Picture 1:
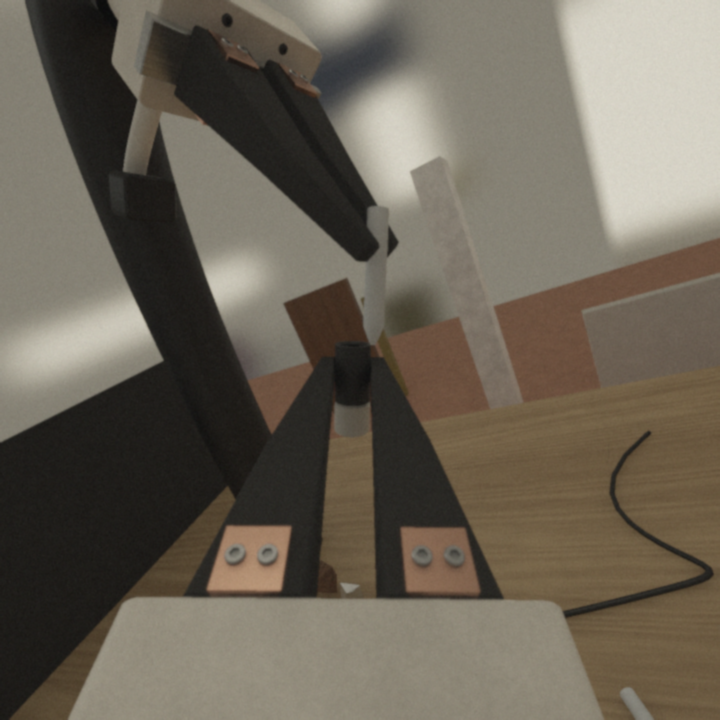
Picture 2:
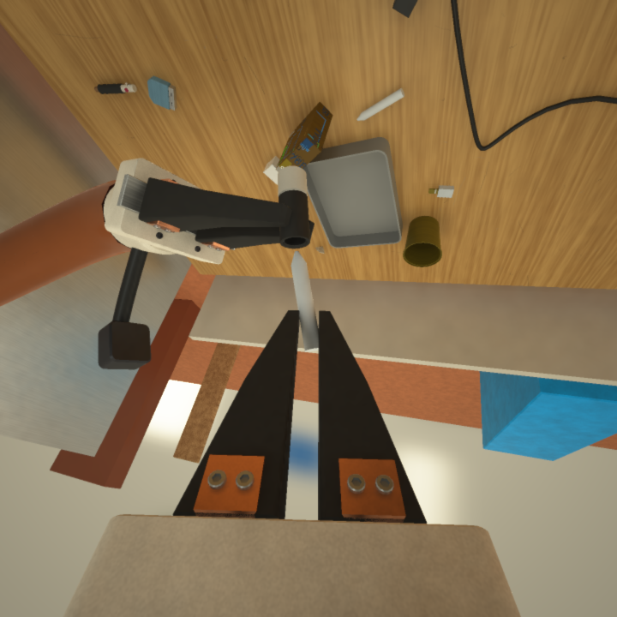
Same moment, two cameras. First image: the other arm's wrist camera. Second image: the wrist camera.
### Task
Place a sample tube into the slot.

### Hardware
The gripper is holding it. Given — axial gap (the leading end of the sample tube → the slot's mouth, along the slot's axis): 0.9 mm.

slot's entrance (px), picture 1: (352, 344)
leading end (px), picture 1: (372, 344)
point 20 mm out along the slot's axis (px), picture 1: (353, 302)
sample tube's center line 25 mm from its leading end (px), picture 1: (375, 290)
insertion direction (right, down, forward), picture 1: [-0.02, 0.97, 0.22]
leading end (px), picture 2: (296, 251)
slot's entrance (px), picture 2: (295, 242)
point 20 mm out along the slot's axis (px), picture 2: (296, 275)
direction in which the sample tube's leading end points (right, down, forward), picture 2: [-0.16, -0.95, 0.27]
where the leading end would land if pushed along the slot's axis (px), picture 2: (296, 250)
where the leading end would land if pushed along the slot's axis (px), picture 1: (372, 346)
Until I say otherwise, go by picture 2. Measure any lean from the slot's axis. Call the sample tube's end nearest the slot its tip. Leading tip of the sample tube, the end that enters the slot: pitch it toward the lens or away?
Toward the lens
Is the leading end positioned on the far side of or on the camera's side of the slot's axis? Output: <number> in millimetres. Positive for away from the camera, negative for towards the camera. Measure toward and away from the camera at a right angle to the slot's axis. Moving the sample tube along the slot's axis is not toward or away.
11.3
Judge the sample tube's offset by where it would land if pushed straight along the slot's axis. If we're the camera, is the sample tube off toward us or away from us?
away from us
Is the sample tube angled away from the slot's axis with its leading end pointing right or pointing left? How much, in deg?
6.2 deg left
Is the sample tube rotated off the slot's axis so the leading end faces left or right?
left
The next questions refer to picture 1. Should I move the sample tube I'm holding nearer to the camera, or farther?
I should move it farther.
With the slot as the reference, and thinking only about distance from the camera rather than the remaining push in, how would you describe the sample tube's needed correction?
Further from the camera
